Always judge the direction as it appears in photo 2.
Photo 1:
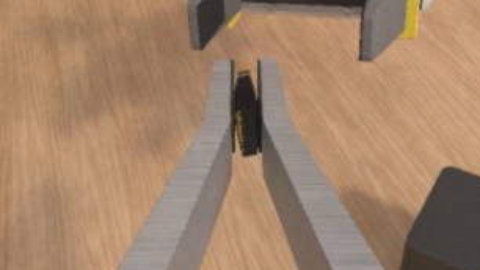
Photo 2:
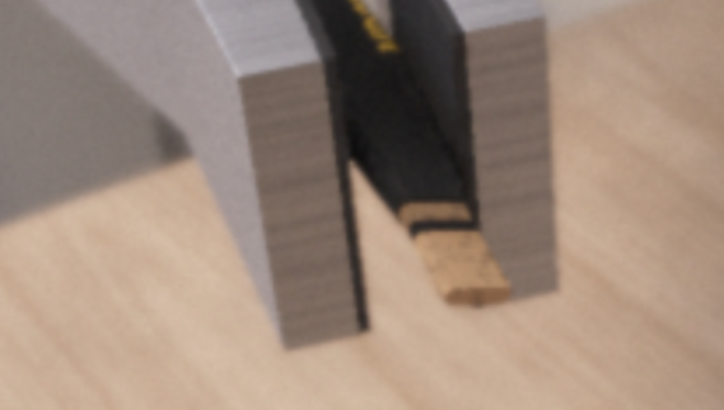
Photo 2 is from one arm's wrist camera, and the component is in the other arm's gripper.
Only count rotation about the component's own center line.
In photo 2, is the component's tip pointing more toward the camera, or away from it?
toward
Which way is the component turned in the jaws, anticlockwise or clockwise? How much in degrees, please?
clockwise, 13.1°
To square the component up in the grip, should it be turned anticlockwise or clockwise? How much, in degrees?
anticlockwise, 13.1°
